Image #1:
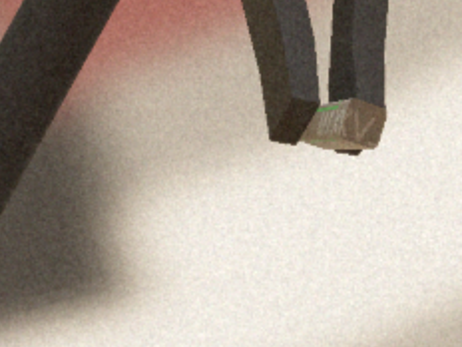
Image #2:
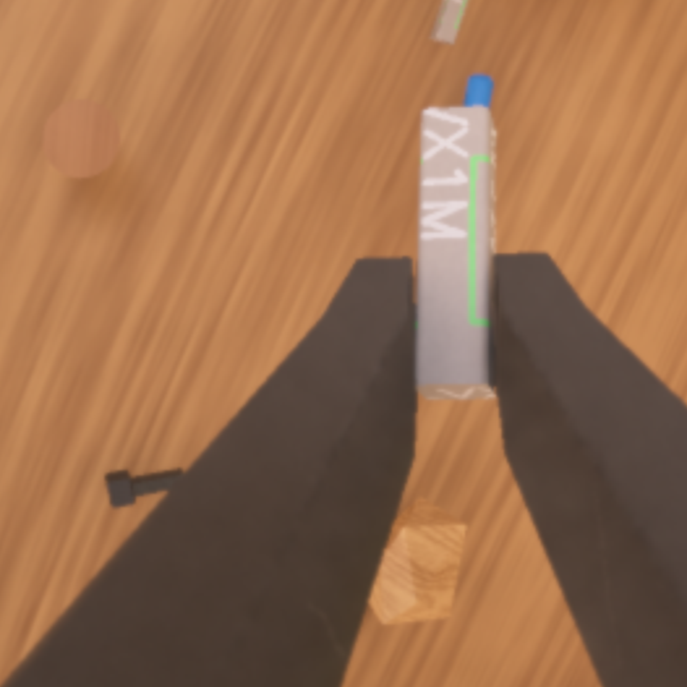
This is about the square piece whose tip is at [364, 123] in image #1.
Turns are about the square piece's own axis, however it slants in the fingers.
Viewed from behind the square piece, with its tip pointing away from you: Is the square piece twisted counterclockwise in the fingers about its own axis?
yes
